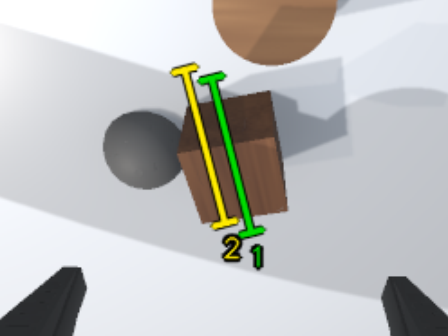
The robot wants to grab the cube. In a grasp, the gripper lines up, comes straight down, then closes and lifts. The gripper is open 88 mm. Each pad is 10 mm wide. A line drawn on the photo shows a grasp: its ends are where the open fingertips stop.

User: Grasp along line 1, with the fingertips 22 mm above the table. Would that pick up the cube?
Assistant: Yes.
